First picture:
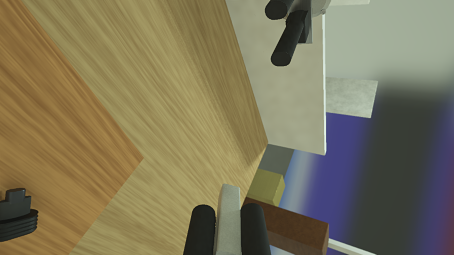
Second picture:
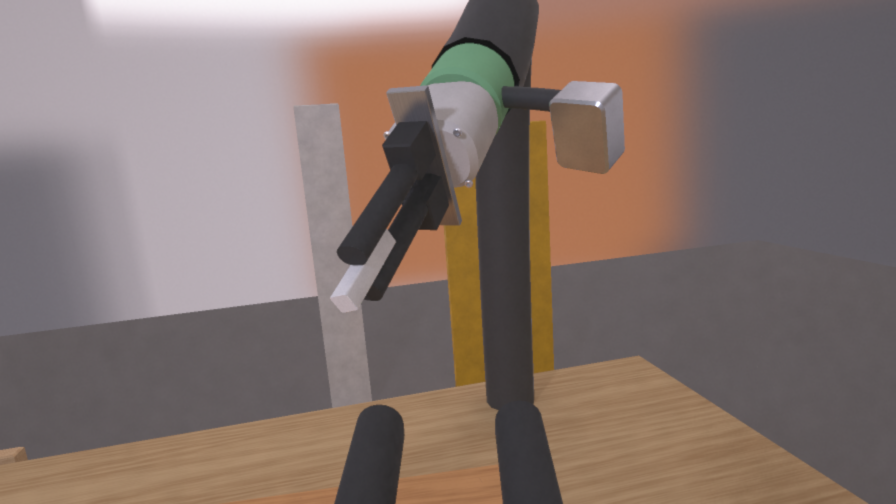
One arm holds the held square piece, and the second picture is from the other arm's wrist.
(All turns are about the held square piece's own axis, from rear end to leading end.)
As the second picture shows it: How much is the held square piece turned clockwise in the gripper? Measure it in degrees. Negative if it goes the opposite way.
-18
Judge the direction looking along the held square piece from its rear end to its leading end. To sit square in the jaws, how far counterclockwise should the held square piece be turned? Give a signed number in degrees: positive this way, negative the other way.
18
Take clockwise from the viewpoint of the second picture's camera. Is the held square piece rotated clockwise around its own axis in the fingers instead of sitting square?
no
